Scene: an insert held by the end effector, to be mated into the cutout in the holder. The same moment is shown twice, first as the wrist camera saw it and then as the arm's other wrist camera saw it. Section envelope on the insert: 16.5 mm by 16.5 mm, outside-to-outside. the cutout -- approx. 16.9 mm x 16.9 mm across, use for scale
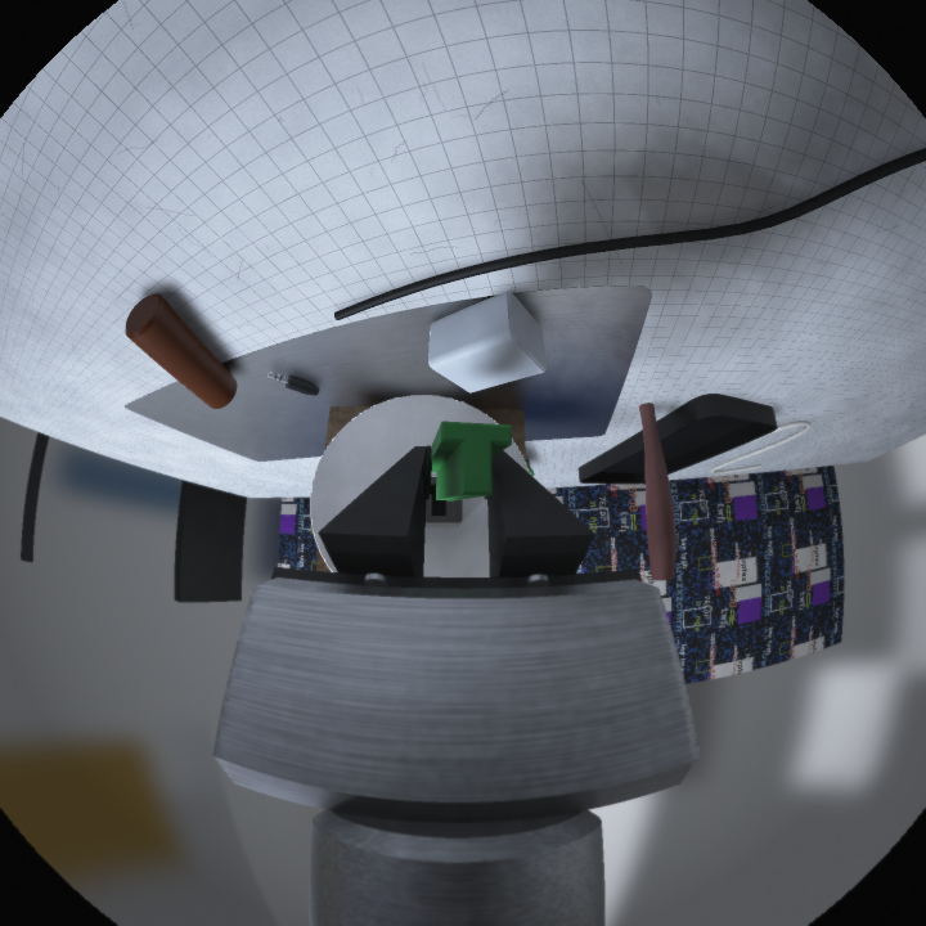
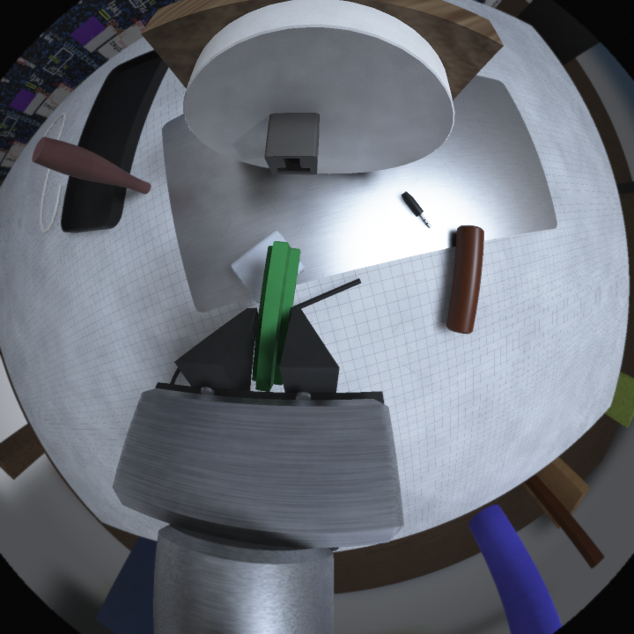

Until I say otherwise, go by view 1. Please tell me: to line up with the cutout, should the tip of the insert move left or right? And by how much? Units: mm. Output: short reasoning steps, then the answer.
Leading end at (444, 480), cutout at (439, 499)
Gap along the axis ≈ 41.3 mm
Pushed straight in, it lands at (443, 496)
Its miss has a component of 4.5 px right
Scale that way ≈ 1.88 px/mm
Offset = 4.5 / 1.88 = 2.4 mm
Answer: Left, 2.4 mm

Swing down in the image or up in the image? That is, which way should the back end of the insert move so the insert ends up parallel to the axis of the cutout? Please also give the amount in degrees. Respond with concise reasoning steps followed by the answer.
Leading end at (444, 480)
50 mm back along its center line: (463, 468)
If it were straight, that would be at (446, 444)
The difference has a component of 22.7 px down in the image
At about 3.41 px/mm, that's 22.7 / 3.41 = 6.7 mm
Its back end leans asin(6.7 / 50) = 8° that way, so its leading end points up in the image
Answer: Up, 8 degrees

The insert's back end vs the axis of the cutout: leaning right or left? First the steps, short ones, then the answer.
Leading end at (444, 480)
50 mm back along its center line: (463, 468)
If it were straight, that would be at (446, 444)
The difference has a component of 16.5 px right
At about 3.54 px/mm, that's 16.5 / 3.54 = 4.7 mm
Its back end leans asin(4.7 / 50) = 5° that way, so its leading end points left
Answer: Right

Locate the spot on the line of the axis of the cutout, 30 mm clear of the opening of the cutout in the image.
(439, 489)

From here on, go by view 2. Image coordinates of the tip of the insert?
(283, 245)

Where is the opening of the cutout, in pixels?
(292, 165)

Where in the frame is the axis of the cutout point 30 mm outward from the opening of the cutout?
(288, 222)

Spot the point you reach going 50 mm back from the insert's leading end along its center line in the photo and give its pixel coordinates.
(269, 346)

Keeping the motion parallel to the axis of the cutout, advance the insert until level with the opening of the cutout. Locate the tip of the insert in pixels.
(288, 167)
